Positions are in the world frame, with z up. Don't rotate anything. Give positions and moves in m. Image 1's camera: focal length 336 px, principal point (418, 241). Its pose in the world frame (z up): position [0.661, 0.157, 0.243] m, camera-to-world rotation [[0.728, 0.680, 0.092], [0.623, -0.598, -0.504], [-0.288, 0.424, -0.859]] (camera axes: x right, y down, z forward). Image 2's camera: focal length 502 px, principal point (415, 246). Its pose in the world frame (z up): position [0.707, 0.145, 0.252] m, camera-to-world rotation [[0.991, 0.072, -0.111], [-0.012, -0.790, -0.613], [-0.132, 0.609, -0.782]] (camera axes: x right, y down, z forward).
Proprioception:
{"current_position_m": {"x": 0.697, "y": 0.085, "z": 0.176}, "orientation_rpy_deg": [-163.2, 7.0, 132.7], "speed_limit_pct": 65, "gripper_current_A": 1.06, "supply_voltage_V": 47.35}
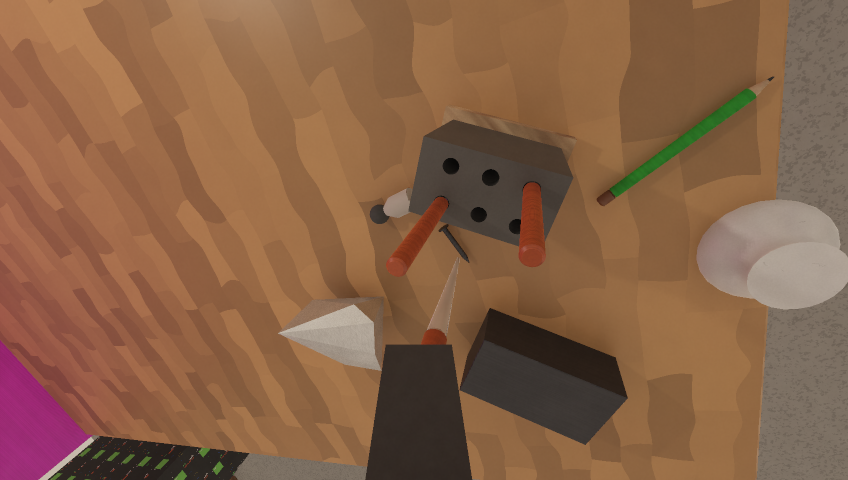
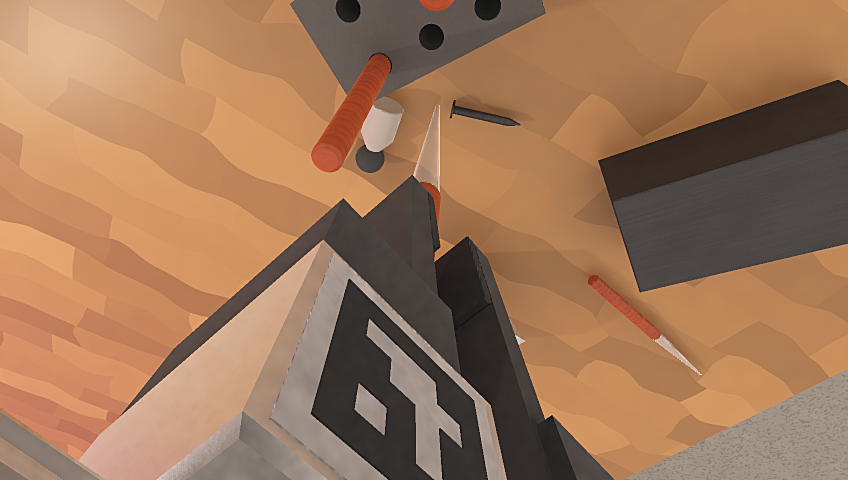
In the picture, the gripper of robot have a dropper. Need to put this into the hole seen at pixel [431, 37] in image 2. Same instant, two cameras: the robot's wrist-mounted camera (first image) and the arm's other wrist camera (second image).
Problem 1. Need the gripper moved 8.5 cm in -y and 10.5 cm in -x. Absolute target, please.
{"x": 0.592, "y": 0.000, "z": 0.176}
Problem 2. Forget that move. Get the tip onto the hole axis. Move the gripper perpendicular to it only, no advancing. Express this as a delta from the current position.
{"x": -0.005, "y": 0.013, "z": 0.000}
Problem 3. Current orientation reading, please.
[-163.2, 7.0, 132.7]
